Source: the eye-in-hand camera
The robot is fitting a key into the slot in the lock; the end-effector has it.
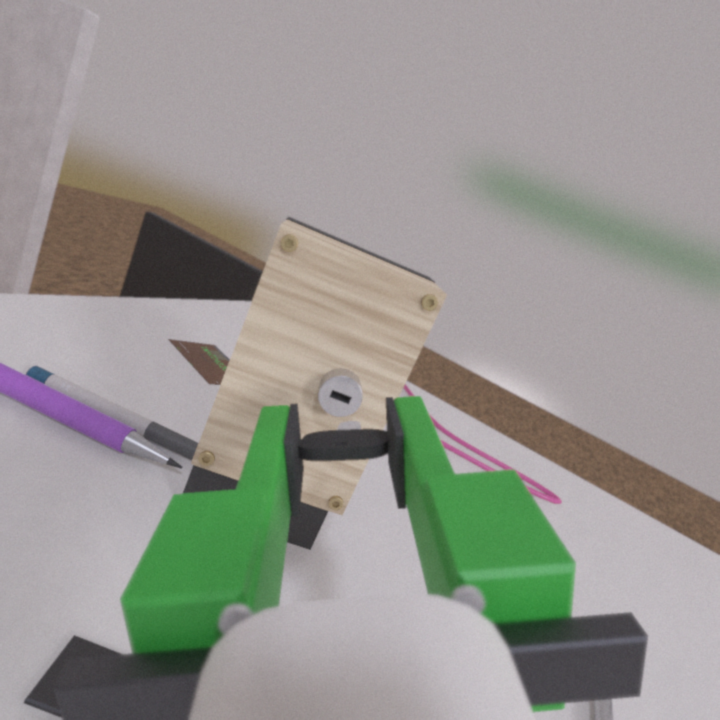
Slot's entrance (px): (340, 397)

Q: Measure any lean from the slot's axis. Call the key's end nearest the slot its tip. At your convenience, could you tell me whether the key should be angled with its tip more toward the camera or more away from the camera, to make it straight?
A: Toward

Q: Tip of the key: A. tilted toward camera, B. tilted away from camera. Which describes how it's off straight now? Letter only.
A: B
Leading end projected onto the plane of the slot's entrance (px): (349, 399)

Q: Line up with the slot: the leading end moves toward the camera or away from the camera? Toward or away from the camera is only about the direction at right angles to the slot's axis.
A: Toward

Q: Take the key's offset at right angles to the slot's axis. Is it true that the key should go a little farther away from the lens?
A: No
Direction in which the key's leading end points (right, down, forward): [0.06, -0.07, 1.00]
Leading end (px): (352, 424)
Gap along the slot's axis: 24.7 mm
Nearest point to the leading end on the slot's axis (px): (341, 421)

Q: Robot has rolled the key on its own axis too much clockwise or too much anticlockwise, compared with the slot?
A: anticlockwise
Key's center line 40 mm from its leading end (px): (341, 450)
